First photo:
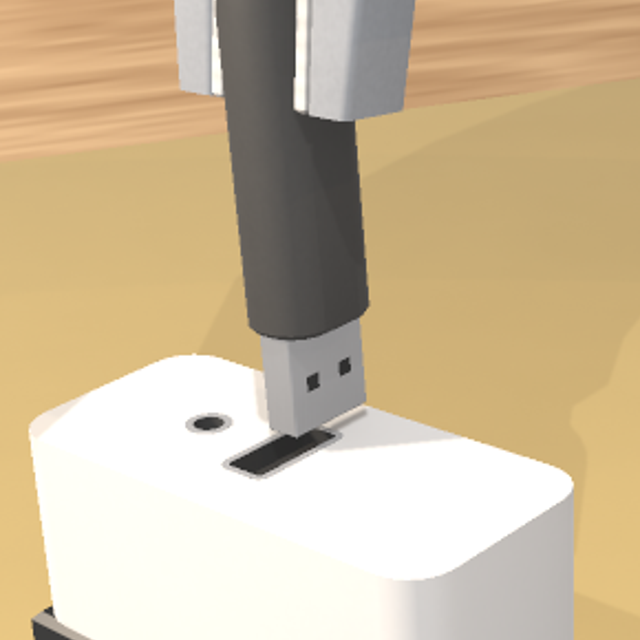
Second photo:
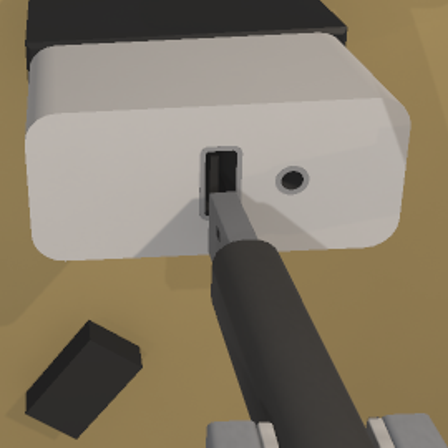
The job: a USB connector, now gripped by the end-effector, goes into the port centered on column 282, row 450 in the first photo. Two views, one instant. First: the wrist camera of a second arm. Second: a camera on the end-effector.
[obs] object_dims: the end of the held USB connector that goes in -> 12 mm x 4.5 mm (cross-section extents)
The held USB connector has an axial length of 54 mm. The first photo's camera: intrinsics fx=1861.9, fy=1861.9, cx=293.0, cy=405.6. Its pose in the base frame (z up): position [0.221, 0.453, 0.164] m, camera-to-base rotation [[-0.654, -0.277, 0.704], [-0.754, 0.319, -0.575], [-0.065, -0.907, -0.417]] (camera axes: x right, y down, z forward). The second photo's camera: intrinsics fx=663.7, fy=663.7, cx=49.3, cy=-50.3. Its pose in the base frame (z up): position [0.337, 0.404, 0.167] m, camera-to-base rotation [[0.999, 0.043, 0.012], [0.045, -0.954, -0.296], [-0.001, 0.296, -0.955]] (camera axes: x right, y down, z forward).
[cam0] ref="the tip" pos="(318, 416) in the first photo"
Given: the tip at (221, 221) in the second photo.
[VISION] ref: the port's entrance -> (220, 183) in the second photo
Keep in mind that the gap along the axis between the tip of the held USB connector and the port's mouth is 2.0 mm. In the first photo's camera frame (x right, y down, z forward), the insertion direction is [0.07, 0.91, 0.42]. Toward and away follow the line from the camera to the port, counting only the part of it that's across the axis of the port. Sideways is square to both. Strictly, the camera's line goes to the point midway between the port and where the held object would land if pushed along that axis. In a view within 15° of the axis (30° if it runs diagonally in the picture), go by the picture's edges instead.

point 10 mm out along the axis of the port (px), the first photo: (276, 369)
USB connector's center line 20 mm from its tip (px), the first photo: (303, 251)
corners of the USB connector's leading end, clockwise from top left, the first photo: (268, 430), (339, 394), (367, 402), (297, 439)
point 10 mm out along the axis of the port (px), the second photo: (236, 224)
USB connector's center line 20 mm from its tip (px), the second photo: (262, 320)
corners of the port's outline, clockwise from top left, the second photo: (205, 151), (237, 150), (235, 214), (204, 216)
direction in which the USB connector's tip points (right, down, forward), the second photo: [-0.03, -0.30, 0.95]
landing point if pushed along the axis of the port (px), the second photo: (218, 213)
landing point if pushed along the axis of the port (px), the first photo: (319, 431)
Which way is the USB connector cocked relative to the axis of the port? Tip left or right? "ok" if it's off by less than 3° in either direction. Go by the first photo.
ok
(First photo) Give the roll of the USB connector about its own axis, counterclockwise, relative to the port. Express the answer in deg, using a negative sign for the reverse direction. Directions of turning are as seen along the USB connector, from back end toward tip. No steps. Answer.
0
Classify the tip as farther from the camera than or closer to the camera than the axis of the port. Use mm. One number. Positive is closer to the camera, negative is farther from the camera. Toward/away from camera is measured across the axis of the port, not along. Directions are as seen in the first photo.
-4
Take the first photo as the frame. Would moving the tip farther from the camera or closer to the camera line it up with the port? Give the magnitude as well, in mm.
4 mm closer
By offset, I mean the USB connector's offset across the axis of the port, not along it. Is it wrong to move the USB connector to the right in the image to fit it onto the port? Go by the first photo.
Yes
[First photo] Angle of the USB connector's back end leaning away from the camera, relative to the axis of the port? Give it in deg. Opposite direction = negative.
1
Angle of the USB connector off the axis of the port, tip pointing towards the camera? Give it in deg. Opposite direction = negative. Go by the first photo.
1
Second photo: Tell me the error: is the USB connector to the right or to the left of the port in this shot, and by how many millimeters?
To the left, 2 millimeters
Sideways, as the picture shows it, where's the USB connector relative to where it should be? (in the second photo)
Too far left
